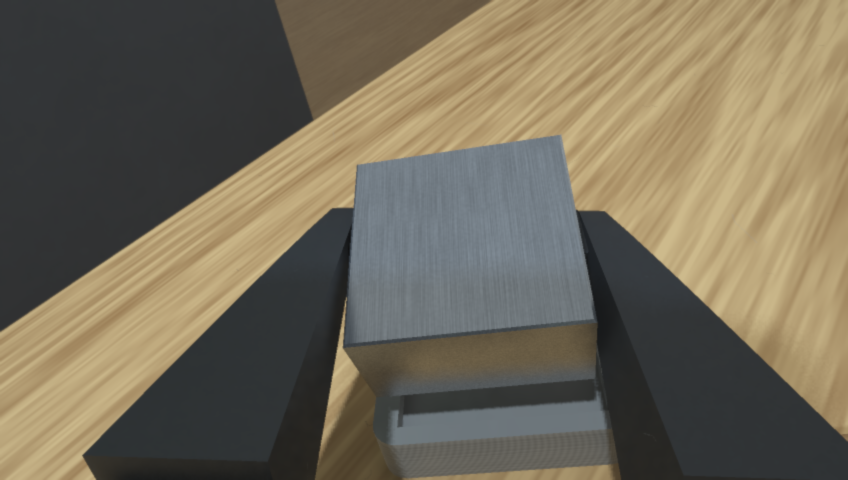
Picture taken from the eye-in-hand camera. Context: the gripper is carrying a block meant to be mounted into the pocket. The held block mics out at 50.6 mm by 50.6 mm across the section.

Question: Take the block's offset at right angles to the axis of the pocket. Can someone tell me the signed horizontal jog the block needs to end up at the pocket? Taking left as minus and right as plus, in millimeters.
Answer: +2.8 mm
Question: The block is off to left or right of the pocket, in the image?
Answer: Left
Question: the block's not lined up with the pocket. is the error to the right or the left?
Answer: to the left
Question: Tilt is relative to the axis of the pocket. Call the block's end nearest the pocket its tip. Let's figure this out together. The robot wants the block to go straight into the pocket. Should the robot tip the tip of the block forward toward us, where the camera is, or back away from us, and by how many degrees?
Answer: Forward toward us, 16 degrees.
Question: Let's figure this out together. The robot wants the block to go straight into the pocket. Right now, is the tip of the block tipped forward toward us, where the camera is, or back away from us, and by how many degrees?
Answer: Back away from us, 16 degrees.
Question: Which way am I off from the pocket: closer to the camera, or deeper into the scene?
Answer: Closer to the camera.
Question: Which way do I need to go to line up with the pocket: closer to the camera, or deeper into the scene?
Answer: Deeper into the scene.
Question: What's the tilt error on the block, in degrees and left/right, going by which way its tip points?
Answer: 2° right
